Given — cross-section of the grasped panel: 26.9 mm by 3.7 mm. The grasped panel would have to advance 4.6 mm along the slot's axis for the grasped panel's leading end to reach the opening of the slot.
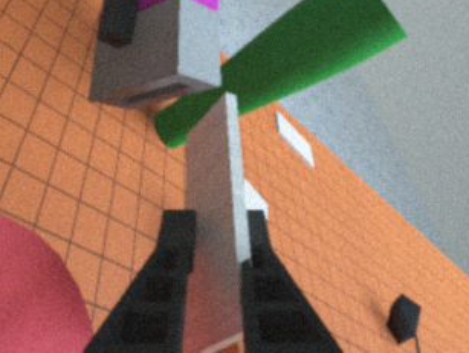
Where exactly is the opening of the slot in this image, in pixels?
[151, 94]
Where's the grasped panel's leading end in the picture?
[209, 116]
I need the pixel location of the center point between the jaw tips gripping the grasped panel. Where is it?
[213, 221]
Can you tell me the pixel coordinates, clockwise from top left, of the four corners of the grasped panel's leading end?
[225, 91], [235, 95], [195, 137], [186, 135]
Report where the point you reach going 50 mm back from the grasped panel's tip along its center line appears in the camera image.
[215, 301]
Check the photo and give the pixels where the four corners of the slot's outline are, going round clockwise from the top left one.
[114, 101], [178, 82], [191, 86], [128, 104]
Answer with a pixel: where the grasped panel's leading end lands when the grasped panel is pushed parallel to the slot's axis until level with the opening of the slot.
[209, 101]
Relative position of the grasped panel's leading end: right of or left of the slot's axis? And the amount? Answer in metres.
right, 0.0187 m
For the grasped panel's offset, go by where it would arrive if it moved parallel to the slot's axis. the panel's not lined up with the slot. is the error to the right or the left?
to the right
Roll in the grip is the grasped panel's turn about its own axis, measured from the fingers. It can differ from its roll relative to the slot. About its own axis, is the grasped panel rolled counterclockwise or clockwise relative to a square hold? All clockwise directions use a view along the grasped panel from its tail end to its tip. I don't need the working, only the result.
clockwise
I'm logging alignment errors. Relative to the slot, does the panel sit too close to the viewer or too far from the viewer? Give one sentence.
It sits too far from the viewer.
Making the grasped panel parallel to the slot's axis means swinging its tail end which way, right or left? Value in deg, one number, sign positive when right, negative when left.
0.3
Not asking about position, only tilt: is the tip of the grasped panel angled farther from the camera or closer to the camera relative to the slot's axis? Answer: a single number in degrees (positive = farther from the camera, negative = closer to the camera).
20.7
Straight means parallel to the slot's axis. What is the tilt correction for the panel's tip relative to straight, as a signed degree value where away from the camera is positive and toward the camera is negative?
-20.7°
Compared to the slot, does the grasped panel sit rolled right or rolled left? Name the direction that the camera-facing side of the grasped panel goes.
left
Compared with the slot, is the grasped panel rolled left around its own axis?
yes
